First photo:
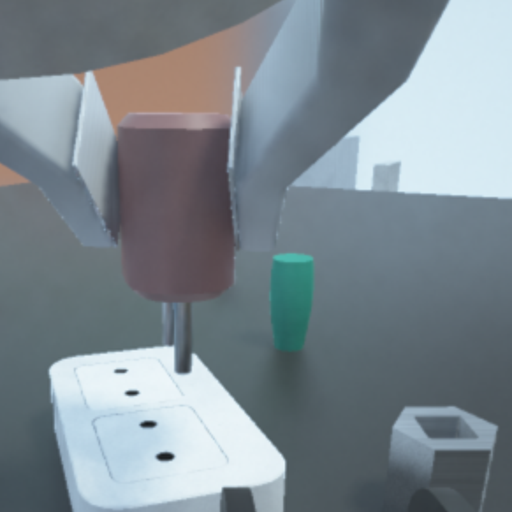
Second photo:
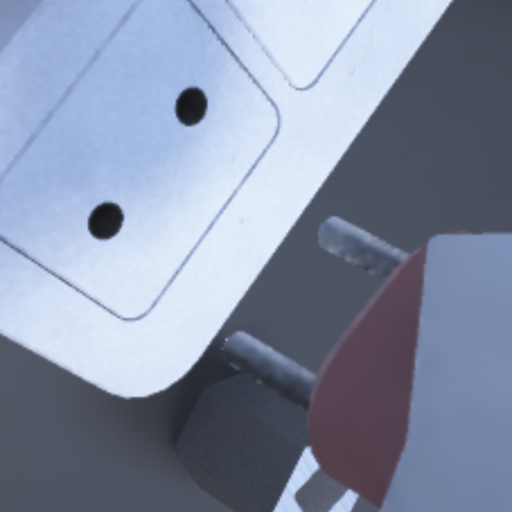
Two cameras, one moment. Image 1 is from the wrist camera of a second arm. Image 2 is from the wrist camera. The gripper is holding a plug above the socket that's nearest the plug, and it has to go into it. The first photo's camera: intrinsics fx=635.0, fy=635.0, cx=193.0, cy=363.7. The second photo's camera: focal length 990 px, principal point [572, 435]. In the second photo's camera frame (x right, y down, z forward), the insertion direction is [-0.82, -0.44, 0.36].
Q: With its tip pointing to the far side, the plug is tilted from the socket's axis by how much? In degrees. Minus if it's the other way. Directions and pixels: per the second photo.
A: -0.8

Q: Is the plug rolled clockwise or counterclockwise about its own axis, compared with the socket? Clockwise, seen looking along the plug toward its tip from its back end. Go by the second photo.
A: clockwise

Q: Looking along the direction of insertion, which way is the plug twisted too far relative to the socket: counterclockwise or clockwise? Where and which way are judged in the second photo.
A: clockwise

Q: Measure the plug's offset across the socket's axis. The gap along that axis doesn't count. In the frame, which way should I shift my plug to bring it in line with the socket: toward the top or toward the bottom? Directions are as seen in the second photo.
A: top

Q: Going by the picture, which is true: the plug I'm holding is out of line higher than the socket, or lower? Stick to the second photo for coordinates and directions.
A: lower

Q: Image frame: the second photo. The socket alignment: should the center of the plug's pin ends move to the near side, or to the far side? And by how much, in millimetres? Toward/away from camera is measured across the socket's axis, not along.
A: near side, 3.6 mm

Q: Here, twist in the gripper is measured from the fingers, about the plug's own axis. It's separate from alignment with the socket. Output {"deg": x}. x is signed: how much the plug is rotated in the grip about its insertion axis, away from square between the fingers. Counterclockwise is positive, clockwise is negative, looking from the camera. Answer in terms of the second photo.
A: {"deg": 18.4}

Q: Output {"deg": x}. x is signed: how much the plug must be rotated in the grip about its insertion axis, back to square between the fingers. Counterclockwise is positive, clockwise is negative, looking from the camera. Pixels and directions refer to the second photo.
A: {"deg": -18.4}

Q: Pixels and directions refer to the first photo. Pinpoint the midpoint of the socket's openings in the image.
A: [156, 439]

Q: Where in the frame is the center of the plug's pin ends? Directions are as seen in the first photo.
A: [176, 358]

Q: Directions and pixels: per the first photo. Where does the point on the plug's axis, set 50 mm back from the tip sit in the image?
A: [176, 149]

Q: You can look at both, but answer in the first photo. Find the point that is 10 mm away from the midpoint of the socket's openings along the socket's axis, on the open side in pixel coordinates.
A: [155, 406]

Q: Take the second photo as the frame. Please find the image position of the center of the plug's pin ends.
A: [281, 287]

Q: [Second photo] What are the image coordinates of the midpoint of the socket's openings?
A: [149, 163]

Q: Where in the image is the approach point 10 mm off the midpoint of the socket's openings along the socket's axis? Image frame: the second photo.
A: [201, 189]

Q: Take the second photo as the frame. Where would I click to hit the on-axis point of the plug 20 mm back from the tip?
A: [402, 355]

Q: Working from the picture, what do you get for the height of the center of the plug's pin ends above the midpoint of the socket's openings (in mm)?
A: 25.3 mm

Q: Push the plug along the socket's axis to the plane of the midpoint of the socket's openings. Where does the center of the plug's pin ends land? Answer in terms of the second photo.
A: [147, 214]

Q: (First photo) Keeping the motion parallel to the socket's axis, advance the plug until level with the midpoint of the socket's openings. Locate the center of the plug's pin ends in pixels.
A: [178, 446]
